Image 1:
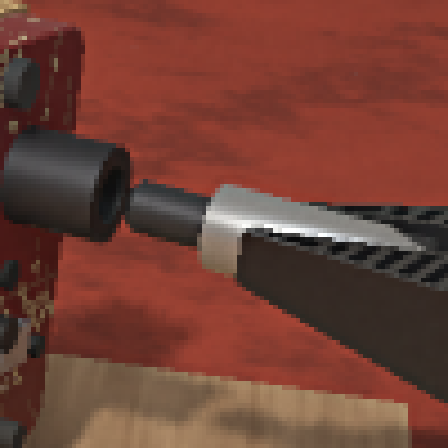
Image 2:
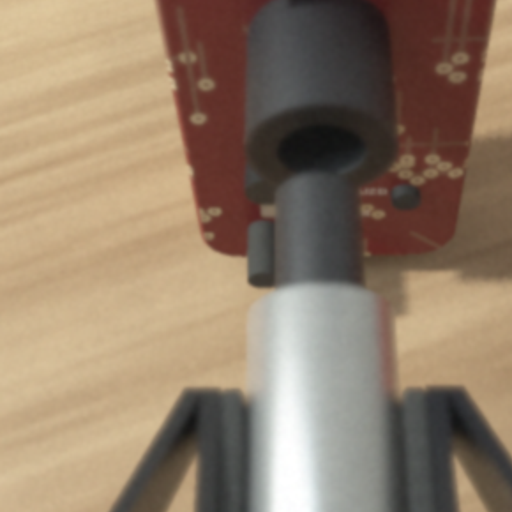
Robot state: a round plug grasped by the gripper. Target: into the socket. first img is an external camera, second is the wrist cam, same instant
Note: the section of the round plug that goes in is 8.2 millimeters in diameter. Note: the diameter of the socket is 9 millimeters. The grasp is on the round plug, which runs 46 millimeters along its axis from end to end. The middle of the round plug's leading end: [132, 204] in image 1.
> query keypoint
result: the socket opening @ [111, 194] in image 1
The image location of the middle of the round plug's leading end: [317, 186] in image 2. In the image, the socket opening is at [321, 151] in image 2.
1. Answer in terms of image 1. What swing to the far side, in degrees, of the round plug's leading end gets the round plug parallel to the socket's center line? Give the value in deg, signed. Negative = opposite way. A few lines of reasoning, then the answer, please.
If it were straight, the round plug would be seen about 69° from end-on
It's seen about 69° from end-on
Its back end leans 69 - 69 = 0°
So: 0
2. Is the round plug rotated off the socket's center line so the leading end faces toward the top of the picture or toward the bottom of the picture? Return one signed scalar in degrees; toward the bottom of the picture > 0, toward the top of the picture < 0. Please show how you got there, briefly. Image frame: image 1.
Leading end at [132, 204]
10 mm back along its center line: [192, 220]
If it were straight, that would be at [192, 218]
The difference has a component of 1.7 px toward the bottom of the picture
At about 6.69 px/mm, that's 1.7 / 6.69 = 0.3 mm
Its back end leans asin(0.3 / 10) = 2° that way, so its leading end points toward the top of the picture
So: -2
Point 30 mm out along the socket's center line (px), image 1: [295, 238]
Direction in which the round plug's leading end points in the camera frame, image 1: [-0.88, -0.20, 0.42]
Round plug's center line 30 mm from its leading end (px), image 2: [325, 497]
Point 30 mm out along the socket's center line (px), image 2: [329, 445]
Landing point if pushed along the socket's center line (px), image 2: [316, 154]
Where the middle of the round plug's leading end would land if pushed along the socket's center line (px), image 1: [109, 198]
